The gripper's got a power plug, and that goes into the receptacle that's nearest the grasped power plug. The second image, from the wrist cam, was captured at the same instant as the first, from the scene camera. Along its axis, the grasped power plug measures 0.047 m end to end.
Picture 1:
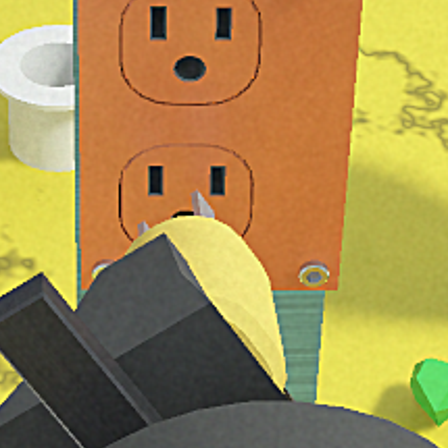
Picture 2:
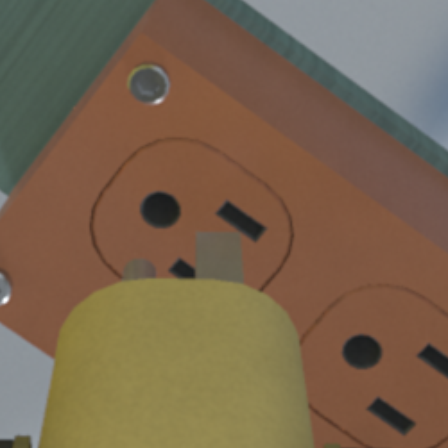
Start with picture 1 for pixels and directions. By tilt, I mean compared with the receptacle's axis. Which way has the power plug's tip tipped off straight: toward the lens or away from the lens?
Away from the lens, by 9.3°.
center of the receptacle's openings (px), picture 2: (190, 231)
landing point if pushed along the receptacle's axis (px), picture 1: (188, 200)
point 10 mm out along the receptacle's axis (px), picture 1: (187, 232)
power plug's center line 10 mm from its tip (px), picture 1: (192, 262)
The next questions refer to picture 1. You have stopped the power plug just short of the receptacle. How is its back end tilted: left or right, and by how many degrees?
Right, 2.8°
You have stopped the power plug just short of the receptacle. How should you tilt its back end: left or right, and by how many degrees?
Left, 2.8°
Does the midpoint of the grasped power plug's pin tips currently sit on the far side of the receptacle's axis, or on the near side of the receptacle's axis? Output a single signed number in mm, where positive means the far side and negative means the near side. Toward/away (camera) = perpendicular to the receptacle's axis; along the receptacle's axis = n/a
0.0
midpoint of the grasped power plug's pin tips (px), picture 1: (189, 235)
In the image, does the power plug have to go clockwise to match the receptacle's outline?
Yes.
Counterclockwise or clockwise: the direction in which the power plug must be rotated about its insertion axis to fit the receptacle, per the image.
clockwise
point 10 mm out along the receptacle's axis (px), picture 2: (183, 265)
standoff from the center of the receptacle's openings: 10.8 mm
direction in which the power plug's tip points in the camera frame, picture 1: [-0.04, -0.41, 0.91]
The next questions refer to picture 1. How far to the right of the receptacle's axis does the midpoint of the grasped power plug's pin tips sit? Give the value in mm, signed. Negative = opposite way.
0.4
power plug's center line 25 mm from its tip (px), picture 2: (177, 406)
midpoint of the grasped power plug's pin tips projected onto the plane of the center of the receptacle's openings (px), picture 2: (189, 233)
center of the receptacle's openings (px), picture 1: (186, 200)
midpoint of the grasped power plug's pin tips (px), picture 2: (180, 270)
